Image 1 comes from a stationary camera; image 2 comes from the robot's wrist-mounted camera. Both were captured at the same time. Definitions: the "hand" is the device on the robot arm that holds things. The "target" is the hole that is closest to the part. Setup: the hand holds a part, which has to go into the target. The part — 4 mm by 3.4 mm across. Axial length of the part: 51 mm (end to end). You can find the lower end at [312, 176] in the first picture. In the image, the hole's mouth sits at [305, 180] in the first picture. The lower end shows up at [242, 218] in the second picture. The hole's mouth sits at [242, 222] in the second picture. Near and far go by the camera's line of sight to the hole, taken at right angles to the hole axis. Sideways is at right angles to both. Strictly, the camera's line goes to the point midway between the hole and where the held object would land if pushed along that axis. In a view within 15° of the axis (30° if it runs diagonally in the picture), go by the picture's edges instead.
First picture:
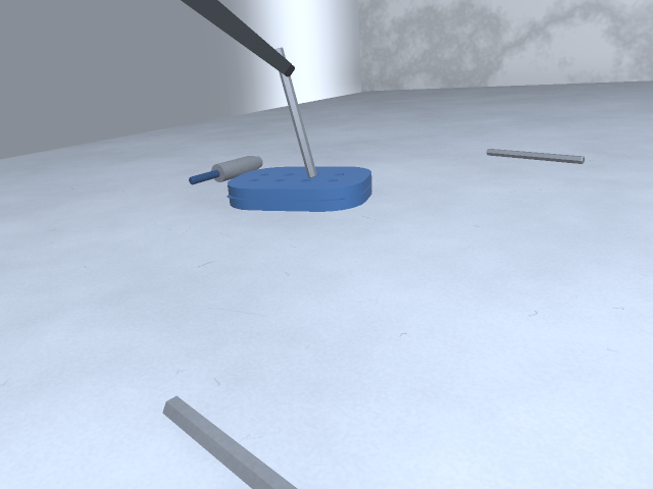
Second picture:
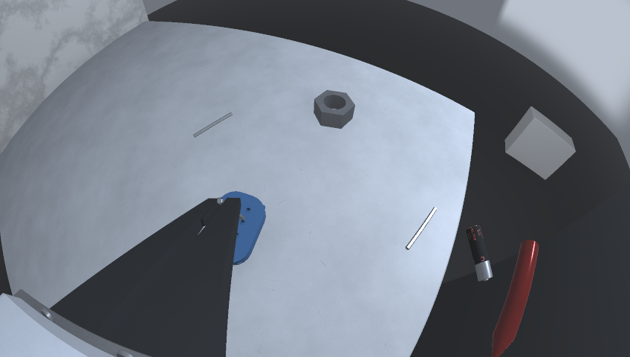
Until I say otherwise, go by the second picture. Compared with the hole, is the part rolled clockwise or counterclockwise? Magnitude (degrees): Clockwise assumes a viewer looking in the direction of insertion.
Hard to tell from this view: probably between 14 degrees counterclockwise and 56 degrees counterclockwise. I'd look again from closer, or from another side.

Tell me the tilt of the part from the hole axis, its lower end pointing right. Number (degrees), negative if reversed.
8

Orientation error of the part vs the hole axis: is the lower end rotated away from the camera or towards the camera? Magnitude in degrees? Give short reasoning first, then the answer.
Lower end at [242, 218]
50 mm back along its center line: [220, 201]
If it were straight, that would be at [224, 186]
The difference has a component of 9.3 px towards the camera
At about 1.35 px/mm, that's 9.3 / 1.35 = 6.9 mm
Its top leans asin(6.9 / 50) = 8° that way, so its lower end points away from the camera
Answer: 8 degrees away

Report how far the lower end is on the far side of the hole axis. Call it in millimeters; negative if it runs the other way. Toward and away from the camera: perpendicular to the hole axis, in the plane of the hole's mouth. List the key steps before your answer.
The second picture: lower end at [242, 218], hole at [242, 222]
The first picture: lower end at [312, 176], hole at [305, 180]
Let g be the gap along the axis, d the offset away from the second picture's camera, and s the offset to the right in the second picture
s ≈ 1.9 mm
In the second picture it looks 2.9 mm out along the axis: 0.43 g + 0.9 d - 0.01 s = 2.9
In the first picture it looks 1.4 mm out along the axis: 0.98 g + 0.12 d - 0.18 s = 1.4
Solving: g = 1.5 mm, d = 2.5 mm
Answer: 2.5

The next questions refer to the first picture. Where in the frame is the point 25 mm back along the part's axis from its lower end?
[296, 116]

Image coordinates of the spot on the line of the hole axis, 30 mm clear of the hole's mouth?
[299, 106]

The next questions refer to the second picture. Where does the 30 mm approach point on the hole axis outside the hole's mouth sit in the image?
[232, 206]

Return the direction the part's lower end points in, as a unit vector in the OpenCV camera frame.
[0.01, 0.36, 0.93]

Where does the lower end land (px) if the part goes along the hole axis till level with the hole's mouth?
[242, 218]

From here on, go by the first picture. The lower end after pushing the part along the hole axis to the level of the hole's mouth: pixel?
[313, 180]

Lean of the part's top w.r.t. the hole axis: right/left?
Left

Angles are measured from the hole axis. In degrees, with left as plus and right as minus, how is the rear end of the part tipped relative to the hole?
+11°
